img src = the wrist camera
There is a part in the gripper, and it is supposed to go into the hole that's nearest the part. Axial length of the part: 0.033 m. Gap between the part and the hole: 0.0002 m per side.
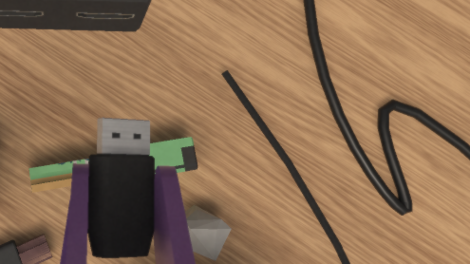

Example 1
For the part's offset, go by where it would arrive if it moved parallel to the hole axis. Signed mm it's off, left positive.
-5 mm
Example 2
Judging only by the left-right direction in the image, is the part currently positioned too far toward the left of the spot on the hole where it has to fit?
No
